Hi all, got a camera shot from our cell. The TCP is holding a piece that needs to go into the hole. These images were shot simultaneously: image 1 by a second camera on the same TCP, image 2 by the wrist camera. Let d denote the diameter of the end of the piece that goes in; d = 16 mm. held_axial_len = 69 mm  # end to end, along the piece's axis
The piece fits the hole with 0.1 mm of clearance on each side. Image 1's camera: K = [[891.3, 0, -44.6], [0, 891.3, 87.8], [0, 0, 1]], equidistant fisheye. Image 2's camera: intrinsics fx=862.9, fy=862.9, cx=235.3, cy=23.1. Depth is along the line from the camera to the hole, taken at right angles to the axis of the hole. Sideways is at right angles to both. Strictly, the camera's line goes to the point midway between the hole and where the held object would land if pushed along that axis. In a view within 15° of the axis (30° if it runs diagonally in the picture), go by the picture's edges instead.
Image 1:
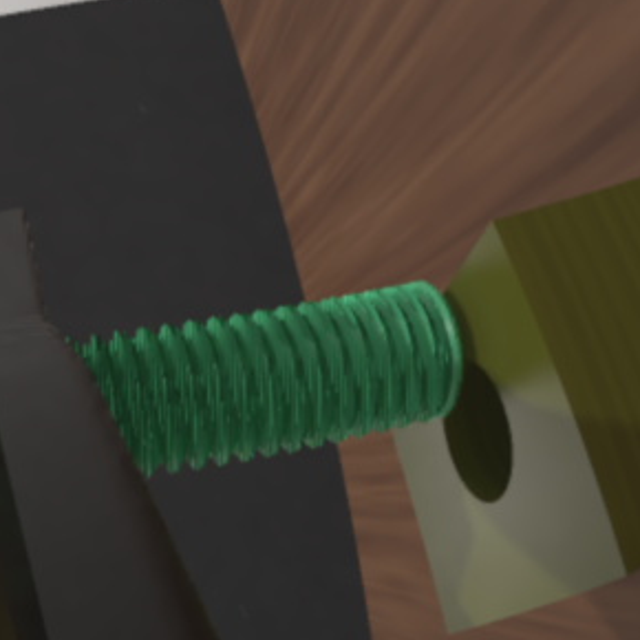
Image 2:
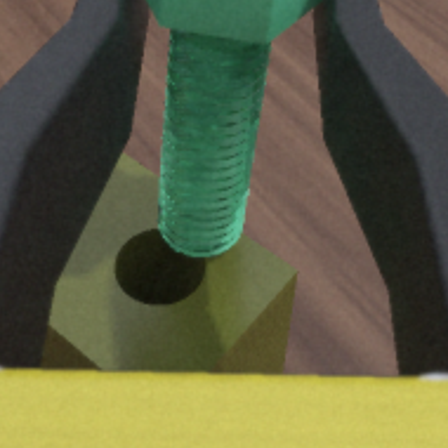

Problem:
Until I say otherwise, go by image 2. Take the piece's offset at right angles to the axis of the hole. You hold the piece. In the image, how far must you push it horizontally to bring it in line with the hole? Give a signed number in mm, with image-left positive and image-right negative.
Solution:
+7.1 mm

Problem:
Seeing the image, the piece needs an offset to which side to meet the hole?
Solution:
The left

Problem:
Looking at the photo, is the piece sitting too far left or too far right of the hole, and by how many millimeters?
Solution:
Too far right, 7.1 mm

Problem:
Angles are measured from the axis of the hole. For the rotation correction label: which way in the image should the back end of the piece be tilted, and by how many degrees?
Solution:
Left, 3.2°

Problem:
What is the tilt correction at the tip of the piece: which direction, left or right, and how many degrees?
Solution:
Right, 3.2°

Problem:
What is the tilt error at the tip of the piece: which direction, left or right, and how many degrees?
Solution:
Left, 3.2°

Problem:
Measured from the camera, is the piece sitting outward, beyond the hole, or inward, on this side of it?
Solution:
Outward

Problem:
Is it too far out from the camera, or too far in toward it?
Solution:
Too far out from the camera, 7.6 mm.

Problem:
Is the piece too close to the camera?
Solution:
No.
